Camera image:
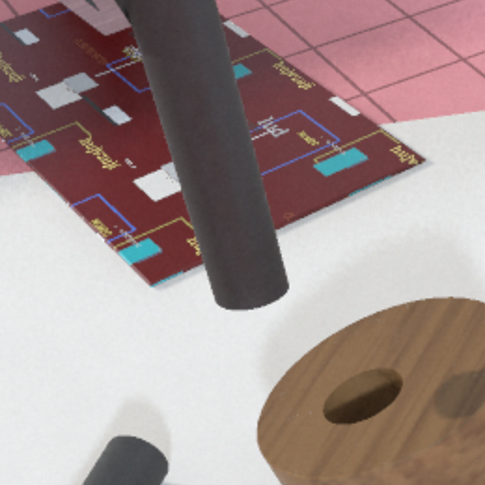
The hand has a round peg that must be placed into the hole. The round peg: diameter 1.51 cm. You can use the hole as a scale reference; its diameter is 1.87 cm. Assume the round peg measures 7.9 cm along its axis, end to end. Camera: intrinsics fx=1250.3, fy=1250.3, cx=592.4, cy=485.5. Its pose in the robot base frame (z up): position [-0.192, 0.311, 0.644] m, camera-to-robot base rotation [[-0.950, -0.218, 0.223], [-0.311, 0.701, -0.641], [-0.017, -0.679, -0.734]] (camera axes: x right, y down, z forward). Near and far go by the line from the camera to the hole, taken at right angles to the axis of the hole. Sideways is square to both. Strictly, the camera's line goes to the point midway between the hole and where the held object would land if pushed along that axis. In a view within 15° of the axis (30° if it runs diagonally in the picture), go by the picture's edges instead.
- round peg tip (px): (252, 291)
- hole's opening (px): (362, 395)
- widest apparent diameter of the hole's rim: 86 px
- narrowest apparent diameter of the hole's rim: 45 px
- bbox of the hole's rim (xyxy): [323, 368, 402, 424]
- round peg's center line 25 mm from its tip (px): (219, 176)
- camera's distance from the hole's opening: 27.6 cm
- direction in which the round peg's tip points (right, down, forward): [0.08, 0.78, 0.62]
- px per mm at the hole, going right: 4.6
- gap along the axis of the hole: 30.9 mm
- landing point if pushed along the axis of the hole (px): (319, 406)
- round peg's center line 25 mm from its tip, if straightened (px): (189, 185)
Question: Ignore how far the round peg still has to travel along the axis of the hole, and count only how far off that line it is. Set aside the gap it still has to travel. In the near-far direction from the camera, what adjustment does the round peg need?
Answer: Move it nearer the camera.
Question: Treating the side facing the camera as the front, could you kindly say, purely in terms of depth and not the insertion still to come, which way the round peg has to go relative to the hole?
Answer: Toward the front
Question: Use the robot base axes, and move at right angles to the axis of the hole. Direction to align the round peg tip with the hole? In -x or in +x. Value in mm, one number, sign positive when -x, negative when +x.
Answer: 9.5
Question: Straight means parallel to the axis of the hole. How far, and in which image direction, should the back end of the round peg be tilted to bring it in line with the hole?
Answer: 13.3° to the left
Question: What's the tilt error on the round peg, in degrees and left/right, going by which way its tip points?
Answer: 13.3° left
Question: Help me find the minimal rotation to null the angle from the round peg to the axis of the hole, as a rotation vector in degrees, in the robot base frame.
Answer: [-7, 11, 2]
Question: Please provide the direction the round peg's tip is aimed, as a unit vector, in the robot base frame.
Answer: [-0.11, 0.13, -0.99]
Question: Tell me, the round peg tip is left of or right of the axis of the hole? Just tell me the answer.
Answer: left
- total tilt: 13.6°
